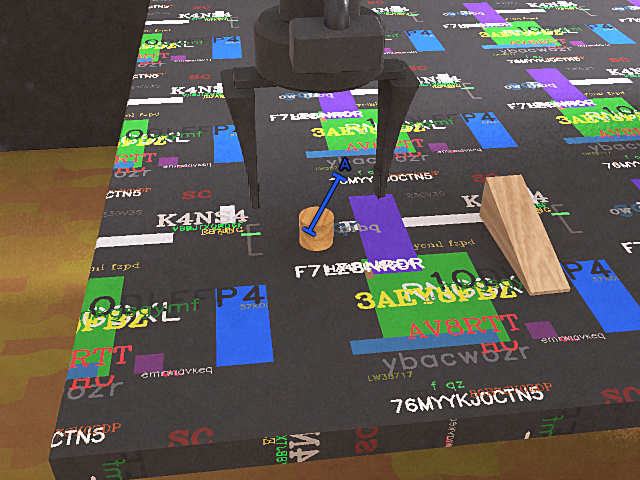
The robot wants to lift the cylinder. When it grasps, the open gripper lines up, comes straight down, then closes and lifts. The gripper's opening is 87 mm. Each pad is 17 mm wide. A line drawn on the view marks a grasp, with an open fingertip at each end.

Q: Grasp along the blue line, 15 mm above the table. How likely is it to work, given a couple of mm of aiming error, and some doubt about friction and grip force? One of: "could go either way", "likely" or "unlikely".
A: unlikely

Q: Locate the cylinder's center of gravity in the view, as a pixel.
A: (316, 228)
